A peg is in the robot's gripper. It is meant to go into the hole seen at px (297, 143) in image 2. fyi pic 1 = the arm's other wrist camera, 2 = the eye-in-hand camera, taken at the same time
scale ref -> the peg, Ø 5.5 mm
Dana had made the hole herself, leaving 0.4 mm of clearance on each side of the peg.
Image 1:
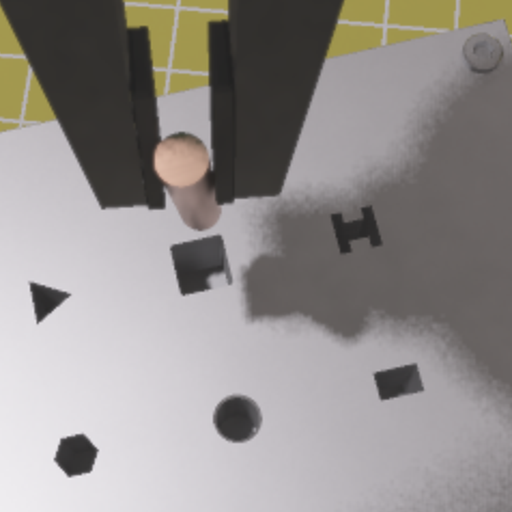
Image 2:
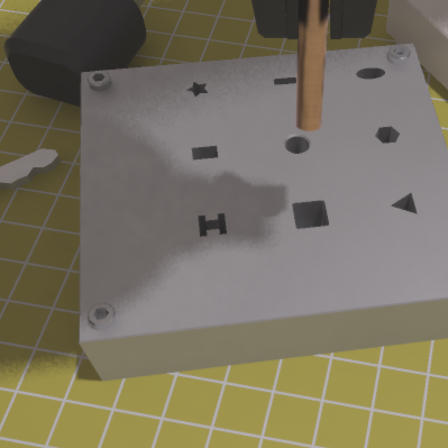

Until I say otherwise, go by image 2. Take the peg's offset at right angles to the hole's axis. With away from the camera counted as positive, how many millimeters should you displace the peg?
23 mm
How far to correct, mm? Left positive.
3 mm
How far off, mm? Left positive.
-3 mm
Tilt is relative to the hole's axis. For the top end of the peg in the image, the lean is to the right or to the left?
right
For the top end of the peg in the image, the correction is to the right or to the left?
left
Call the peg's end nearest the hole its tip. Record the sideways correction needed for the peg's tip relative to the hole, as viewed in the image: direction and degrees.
Right, 2°
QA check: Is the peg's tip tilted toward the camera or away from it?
The tip is tilted 12° toward the camera.
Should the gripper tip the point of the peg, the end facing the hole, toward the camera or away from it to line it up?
Away from it
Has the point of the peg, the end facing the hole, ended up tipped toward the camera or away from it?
Toward the camera
